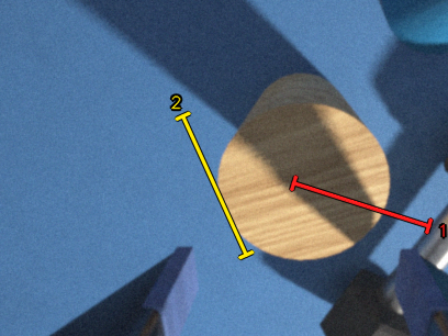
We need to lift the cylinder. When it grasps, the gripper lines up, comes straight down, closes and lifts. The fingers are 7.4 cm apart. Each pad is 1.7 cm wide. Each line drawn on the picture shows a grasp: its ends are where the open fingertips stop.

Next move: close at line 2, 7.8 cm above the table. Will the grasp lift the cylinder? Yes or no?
No
